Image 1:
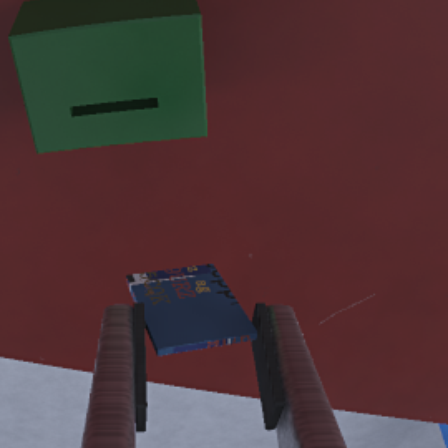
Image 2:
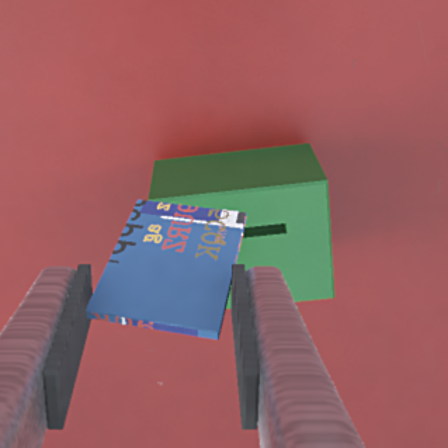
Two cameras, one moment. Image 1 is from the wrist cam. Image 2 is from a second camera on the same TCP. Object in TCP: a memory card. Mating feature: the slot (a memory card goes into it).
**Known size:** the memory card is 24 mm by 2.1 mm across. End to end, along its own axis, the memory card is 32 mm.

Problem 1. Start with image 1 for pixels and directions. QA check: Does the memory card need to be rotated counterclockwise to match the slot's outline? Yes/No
Yes
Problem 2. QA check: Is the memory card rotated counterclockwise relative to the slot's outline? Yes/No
No
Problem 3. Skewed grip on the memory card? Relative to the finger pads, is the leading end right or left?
left
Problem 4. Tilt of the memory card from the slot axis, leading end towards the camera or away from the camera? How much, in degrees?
12.2° away
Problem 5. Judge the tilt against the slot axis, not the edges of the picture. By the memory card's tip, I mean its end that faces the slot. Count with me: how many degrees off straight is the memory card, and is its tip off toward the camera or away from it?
12.2 degrees, away from the camera.
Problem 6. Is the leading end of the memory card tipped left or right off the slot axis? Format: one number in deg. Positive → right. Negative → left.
-13.1
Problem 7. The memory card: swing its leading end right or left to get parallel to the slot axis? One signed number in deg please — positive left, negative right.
-13.1
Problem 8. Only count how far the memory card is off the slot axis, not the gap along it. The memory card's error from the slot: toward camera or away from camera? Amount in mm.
Away from camera, 28.4 mm.
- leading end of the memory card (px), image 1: (169, 272)
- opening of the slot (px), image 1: (114, 107)
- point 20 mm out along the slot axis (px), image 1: (113, 143)
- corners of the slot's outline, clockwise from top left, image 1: (69, 106), (157, 97), (158, 107), (71, 116)
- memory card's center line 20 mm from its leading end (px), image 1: (192, 314)
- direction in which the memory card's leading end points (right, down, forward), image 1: [-0.22, -0.57, 0.80]
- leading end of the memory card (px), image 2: (191, 209)
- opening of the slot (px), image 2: (243, 232)
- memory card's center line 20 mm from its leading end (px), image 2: (168, 275)
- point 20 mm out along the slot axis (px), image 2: (249, 270)
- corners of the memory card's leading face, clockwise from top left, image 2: (138, 198), (246, 212), (246, 219), (138, 206)
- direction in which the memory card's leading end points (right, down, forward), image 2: [0.22, -0.50, 0.84]
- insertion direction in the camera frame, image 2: [0.00, -0.30, 0.95]
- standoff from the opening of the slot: 39.7 mm
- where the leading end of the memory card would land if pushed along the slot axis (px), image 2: (192, 144)
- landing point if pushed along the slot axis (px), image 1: (162, 184)
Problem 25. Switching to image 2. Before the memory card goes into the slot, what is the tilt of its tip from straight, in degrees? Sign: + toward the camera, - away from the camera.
+11.6°
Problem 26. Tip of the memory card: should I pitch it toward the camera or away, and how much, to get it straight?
Away, 11.6°
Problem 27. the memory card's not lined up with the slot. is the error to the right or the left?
to the left
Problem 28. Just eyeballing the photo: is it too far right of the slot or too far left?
It's too far left.
